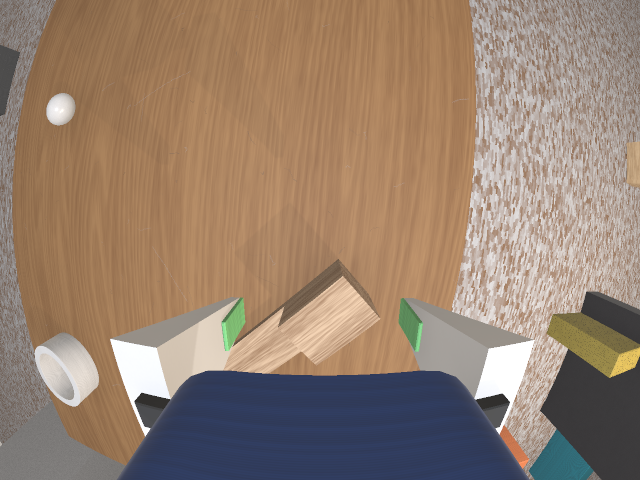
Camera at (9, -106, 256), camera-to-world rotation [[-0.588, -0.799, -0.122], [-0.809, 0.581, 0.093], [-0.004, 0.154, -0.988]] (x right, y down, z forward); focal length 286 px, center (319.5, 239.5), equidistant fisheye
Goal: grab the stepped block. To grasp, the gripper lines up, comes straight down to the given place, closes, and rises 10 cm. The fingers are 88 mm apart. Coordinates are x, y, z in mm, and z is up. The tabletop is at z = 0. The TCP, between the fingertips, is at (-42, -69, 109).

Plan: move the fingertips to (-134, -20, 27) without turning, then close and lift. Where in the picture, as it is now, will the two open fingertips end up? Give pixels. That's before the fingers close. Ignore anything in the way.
(290, 374) and (381, 373)

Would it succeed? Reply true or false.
false

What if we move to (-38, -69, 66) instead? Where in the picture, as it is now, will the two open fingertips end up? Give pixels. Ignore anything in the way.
(256, 282) and (380, 283)

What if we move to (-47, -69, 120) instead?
(244, 325) and (409, 325)

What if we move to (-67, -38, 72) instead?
(246, 337) and (367, 339)

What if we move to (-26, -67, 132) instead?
(208, 304) and (390, 307)

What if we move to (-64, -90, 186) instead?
(279, 417) and (518, 392)

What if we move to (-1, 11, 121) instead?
(115, 326) and (240, 342)

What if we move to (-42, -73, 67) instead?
(263, 284) and (389, 284)

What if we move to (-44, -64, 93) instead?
(246, 306) and (387, 307)
